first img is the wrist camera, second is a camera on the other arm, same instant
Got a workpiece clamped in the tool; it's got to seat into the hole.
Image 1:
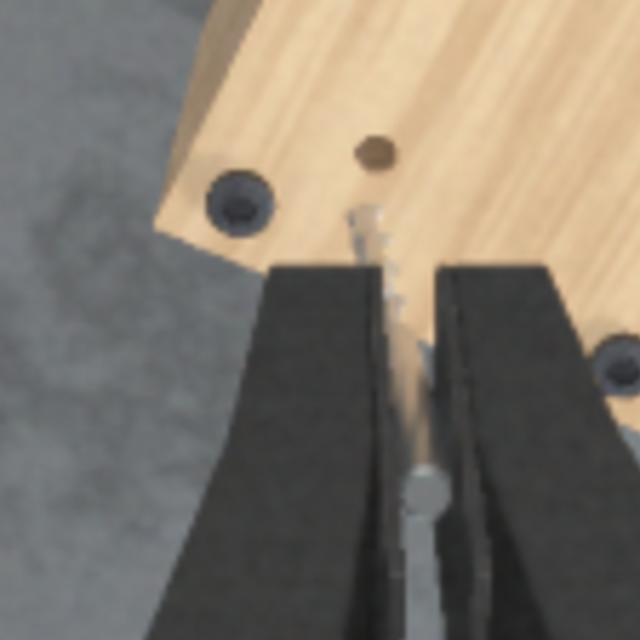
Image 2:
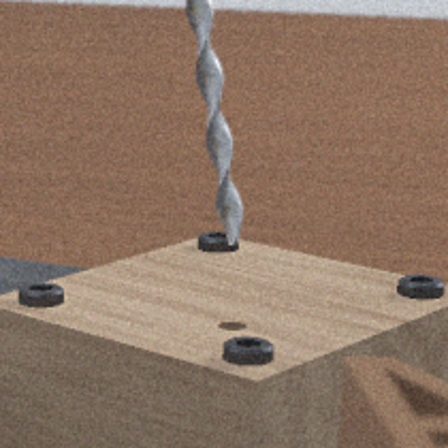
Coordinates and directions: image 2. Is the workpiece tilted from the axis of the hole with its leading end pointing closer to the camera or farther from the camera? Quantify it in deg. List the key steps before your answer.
If it were straight, the workpiece would be seen about 75° from end-on
It's seen about 83° from end-on
Its tail end leans 83 - 75 = 8° farther from the camera, so its leading end points closer to the camera
=> closer, 8°
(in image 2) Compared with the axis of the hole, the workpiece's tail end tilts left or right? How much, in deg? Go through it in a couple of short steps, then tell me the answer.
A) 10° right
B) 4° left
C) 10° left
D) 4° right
Leading end at (234,243)
20 mm back along its center line: (208,70)
If it were straight, that would be at (239,70)
The difference has a component of 31.7 px left
At about 8.91 px/mm, that's 31.7 / 8.91 = 3.6 mm
Its tail end leans asin(3.6 / 20) = 10° that way, so its leading end points right
=> C
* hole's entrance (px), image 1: (376,154)
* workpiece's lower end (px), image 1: (365,212)
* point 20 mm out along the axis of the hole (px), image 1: (368,273)
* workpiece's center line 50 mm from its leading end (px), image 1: (418,455)
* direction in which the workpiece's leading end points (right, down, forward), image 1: [-0.02, -0.27, 0.96]
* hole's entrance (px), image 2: (232,326)
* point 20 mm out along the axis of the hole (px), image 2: (237,159)
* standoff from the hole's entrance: 10.3 mm
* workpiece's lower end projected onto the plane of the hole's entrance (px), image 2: (231,327)
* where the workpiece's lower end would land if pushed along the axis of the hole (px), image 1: (369,154)
